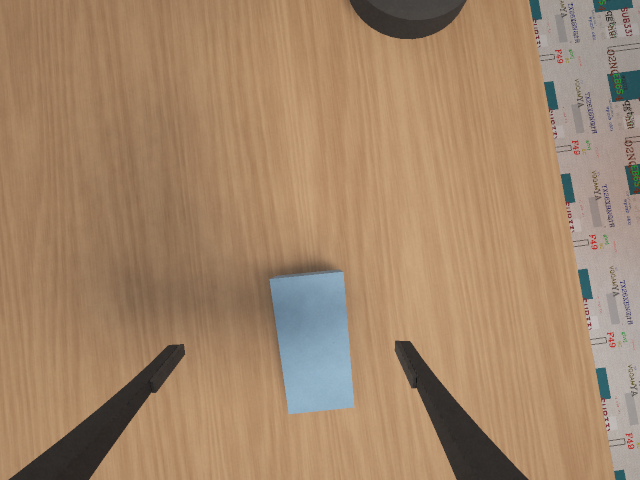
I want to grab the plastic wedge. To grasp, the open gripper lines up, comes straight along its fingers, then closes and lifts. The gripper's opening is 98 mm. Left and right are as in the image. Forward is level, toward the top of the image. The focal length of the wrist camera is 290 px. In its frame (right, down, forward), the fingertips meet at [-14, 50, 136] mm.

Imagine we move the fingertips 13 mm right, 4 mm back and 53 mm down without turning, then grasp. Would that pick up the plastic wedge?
Yes
